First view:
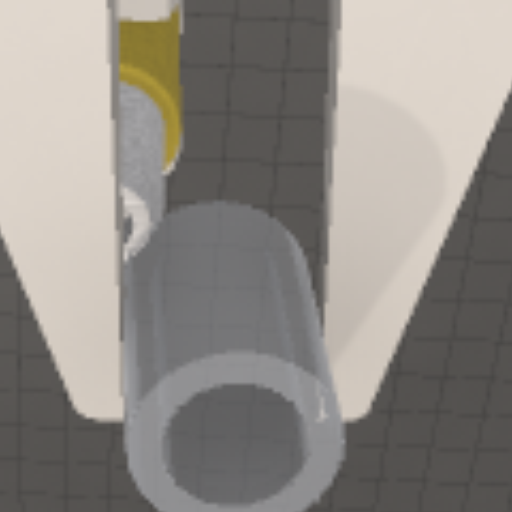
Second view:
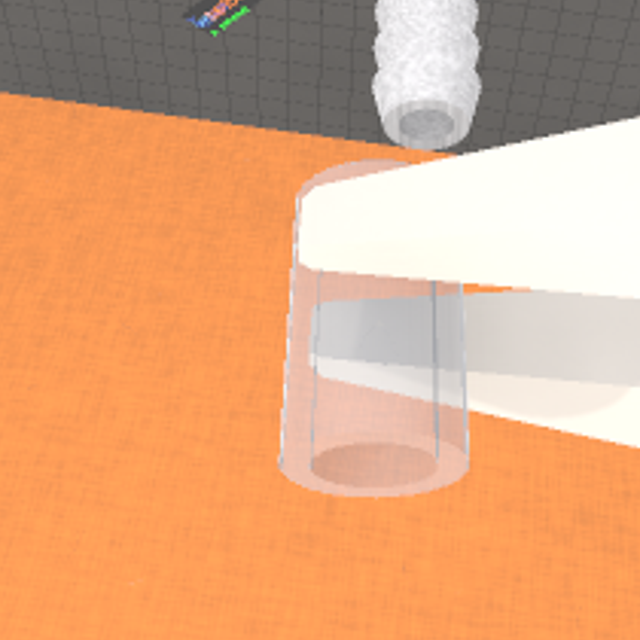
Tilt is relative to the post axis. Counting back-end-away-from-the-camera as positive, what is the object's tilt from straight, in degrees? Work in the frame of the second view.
2 degrees

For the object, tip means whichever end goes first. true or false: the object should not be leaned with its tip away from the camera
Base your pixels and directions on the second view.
false

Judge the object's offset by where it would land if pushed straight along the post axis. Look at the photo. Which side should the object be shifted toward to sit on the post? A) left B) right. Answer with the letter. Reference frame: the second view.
B

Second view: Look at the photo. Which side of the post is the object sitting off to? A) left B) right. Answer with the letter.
A

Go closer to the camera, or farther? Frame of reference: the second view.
Closer.

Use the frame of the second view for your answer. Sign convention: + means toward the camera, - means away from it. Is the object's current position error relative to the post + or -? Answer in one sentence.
The error is -.

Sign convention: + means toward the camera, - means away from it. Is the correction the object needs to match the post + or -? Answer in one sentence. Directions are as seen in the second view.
The correction is +.
